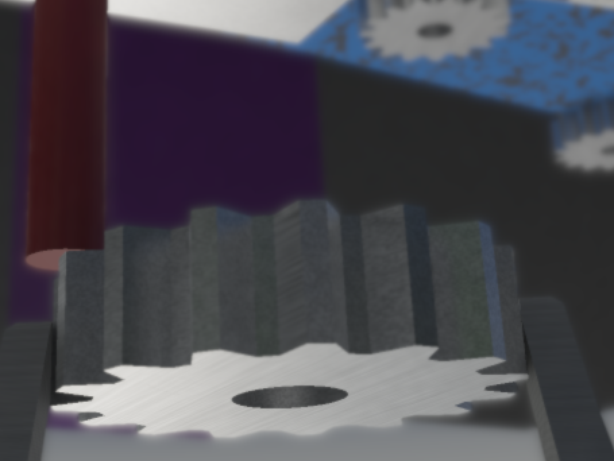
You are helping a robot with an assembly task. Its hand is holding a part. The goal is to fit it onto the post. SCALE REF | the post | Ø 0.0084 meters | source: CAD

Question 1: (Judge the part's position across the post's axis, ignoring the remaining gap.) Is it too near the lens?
Yes
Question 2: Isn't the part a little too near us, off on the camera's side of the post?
Yes
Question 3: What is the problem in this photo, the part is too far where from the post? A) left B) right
B
